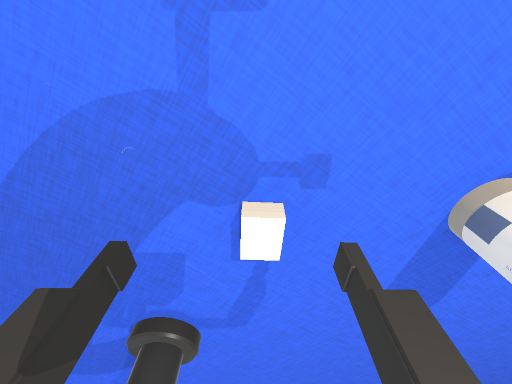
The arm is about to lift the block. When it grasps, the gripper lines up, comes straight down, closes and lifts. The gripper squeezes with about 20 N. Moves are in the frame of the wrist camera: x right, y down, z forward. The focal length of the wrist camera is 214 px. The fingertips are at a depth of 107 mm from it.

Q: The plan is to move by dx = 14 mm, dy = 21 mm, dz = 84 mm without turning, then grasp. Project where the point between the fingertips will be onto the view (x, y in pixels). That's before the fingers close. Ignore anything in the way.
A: [259, 250]

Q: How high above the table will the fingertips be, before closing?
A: 10 mm

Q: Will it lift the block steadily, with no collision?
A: Yes

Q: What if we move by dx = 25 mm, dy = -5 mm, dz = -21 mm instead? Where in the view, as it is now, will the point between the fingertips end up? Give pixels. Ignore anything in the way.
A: [291, 256]

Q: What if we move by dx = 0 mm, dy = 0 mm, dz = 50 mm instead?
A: [241, 234]
